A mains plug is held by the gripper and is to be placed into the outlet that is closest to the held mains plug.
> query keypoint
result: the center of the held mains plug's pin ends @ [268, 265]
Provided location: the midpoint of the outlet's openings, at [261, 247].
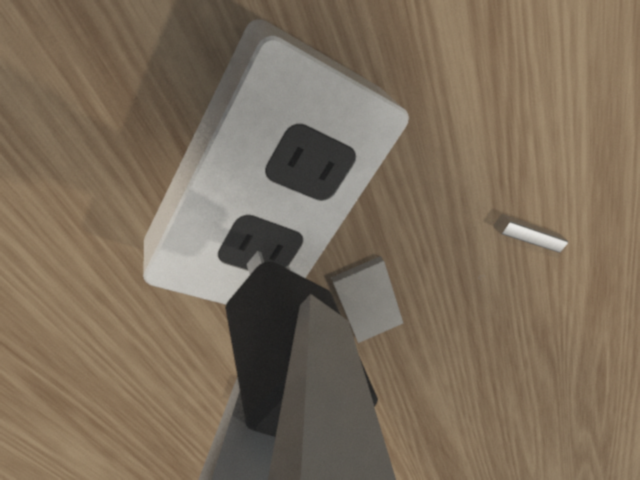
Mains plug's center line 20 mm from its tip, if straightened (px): [280, 303]

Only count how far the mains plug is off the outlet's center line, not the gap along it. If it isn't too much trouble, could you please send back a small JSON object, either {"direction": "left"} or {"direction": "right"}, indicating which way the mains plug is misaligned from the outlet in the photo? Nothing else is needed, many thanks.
{"direction": "right"}
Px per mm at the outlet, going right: 2.7
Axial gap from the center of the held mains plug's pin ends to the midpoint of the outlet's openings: 12.3 mm
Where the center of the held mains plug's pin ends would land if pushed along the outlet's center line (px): [262, 245]

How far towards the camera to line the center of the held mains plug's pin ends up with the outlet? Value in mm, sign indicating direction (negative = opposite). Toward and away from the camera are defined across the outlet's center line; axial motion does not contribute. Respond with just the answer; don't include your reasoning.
-1.0

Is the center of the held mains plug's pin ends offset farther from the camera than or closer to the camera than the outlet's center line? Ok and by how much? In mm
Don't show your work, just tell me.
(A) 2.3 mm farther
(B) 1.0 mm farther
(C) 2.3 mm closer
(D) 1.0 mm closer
D

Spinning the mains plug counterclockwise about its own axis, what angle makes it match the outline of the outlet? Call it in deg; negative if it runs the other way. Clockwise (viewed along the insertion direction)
+9

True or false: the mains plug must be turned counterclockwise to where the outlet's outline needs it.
True
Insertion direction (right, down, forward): [-0.26, -0.56, 0.78]
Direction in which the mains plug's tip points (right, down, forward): [-0.26, -0.55, 0.79]
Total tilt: 1 degree
